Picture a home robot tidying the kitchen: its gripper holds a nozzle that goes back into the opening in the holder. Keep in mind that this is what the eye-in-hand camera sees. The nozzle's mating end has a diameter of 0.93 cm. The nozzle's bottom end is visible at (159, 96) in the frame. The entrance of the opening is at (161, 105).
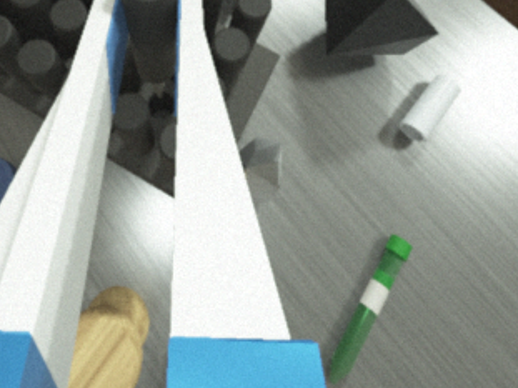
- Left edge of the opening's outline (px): (147, 105)
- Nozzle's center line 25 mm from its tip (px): (158, 80)
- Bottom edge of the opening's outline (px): (161, 119)
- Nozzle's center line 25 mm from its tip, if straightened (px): (158, 80)
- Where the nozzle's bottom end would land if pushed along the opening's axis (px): (160, 109)
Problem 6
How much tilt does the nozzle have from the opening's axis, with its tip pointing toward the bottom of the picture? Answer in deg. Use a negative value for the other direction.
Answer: 0
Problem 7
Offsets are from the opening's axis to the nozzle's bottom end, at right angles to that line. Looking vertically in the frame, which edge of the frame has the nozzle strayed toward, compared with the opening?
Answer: The bottom edge
